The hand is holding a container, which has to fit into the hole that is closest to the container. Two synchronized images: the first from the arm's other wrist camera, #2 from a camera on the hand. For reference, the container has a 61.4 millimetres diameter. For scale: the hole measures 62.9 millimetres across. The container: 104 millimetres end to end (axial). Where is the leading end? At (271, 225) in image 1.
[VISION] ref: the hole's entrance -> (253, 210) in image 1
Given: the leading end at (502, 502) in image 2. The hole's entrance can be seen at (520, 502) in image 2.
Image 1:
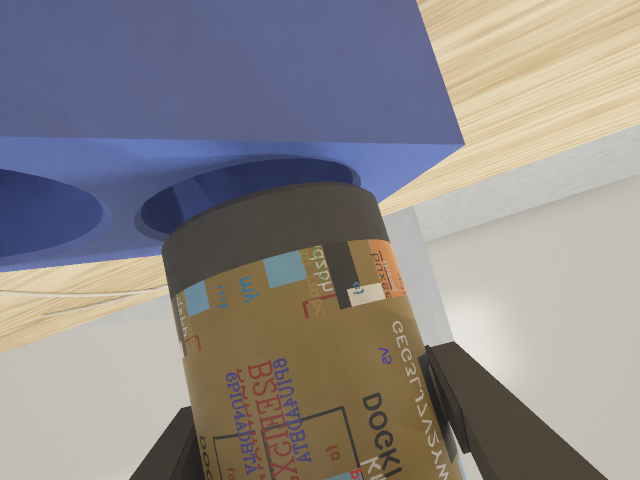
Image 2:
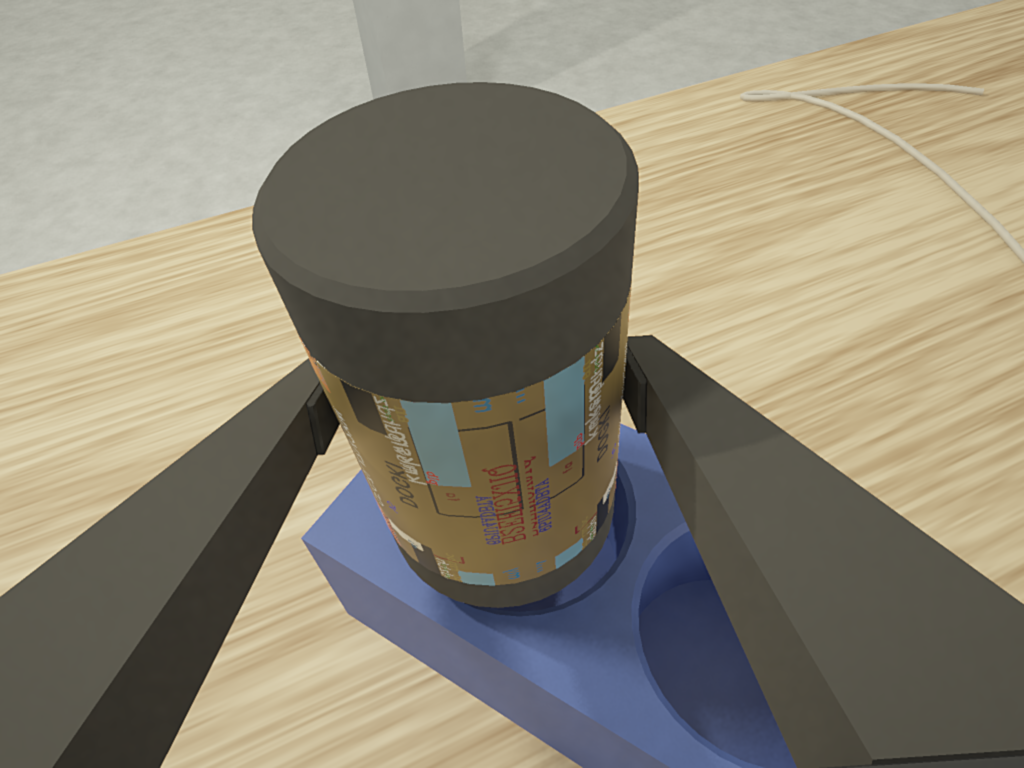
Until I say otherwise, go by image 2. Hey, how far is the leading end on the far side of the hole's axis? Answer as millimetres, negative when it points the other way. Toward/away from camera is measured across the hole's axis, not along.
-4
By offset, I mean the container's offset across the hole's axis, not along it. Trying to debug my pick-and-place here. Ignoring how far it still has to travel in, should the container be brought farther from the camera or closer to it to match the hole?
Farther
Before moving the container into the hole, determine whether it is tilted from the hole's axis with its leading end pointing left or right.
Right
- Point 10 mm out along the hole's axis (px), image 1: (260, 241)
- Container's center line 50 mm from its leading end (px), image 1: (317, 402)
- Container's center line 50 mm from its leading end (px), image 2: (482, 388)
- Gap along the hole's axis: 7 mm
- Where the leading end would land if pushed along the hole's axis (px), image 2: (503, 515)
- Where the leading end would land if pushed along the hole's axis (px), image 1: (266, 202)
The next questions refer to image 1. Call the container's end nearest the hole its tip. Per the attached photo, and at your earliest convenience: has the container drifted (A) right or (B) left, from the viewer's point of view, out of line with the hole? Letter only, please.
A
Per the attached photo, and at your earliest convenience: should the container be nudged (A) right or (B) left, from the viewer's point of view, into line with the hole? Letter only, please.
B
